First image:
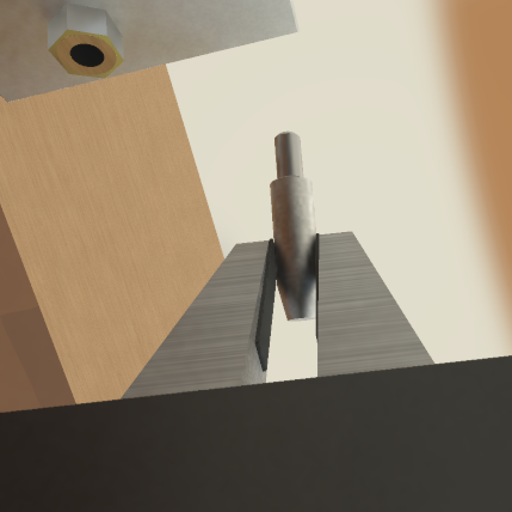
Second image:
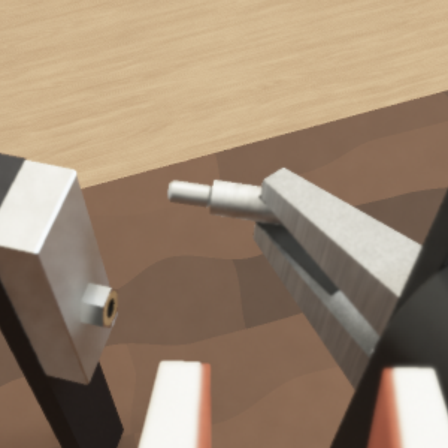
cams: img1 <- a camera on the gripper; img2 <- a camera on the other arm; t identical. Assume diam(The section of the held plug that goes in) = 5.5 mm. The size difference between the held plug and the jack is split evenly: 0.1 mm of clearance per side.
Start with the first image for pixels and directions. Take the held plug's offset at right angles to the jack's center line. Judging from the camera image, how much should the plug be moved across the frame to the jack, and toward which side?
36 mm toward the left
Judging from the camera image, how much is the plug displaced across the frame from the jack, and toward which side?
36 mm toward the right
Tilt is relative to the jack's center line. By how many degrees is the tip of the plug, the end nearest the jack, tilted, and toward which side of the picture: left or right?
5° to the right
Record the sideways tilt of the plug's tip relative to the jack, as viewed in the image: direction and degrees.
Right, 5°
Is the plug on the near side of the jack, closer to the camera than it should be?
No
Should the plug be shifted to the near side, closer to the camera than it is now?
Yes
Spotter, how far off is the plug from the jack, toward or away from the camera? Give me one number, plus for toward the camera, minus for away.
-10 mm
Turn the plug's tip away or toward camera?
away
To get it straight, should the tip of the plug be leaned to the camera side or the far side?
Lean it 12° to the far side.
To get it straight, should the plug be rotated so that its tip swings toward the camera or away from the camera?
Away from the camera
